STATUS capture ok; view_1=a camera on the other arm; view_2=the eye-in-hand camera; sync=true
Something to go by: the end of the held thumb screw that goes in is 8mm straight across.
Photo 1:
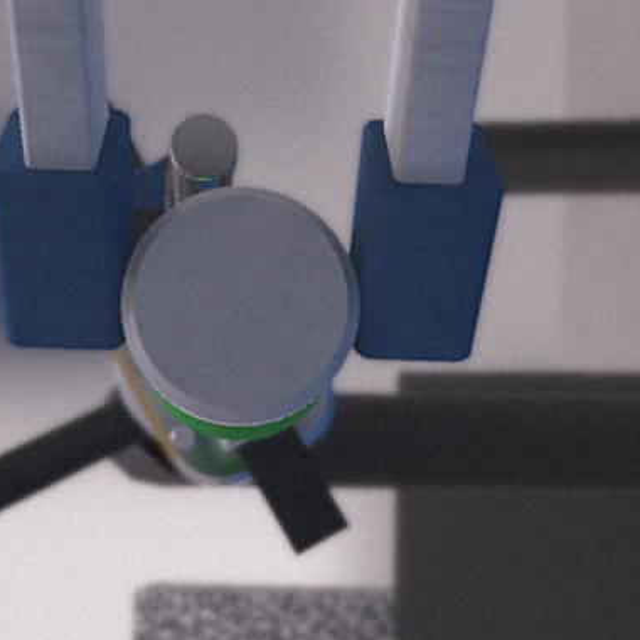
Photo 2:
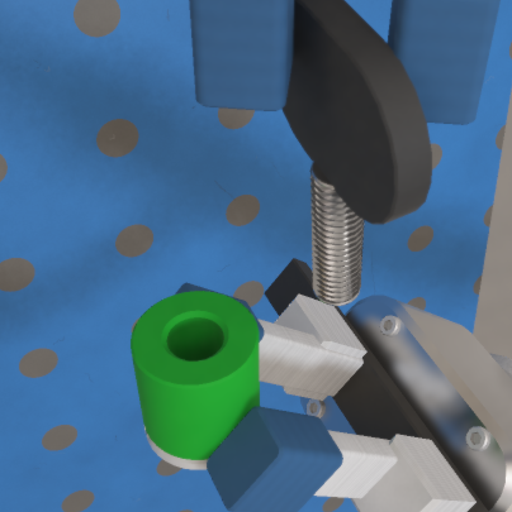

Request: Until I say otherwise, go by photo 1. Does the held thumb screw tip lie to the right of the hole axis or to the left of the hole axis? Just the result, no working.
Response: Left

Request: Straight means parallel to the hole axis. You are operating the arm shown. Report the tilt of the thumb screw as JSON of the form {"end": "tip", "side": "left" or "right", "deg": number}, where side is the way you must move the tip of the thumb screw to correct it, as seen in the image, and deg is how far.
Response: {"end": "tip", "side": "left", "deg": 4}

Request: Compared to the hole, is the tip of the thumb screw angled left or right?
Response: Right.

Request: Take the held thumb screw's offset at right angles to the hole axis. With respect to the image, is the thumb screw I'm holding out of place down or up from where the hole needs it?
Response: up

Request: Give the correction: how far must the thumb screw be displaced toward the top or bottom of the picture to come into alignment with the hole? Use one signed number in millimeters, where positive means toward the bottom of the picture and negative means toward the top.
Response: +23 mm

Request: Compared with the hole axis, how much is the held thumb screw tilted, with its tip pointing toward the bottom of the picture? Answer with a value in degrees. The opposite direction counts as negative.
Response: -5
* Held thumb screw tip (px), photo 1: (204, 145)
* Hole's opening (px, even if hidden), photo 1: (239, 345)
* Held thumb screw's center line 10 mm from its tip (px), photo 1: (199, 181)
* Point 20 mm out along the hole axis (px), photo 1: (238, 370)
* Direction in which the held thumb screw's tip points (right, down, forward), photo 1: [0.09, -0.10, -0.99]
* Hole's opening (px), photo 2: (195, 335)
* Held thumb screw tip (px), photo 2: (336, 287)
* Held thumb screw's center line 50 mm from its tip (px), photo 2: (341, 23)
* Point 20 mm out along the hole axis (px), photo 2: (187, 243)
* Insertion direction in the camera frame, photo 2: [-0.05, 0.74, 0.67]
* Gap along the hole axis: 5 mm
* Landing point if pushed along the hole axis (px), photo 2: (334, 308)
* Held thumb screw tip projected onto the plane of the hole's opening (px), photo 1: (202, 129)

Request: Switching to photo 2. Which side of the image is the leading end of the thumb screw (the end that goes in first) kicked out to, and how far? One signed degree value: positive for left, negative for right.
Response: -3°
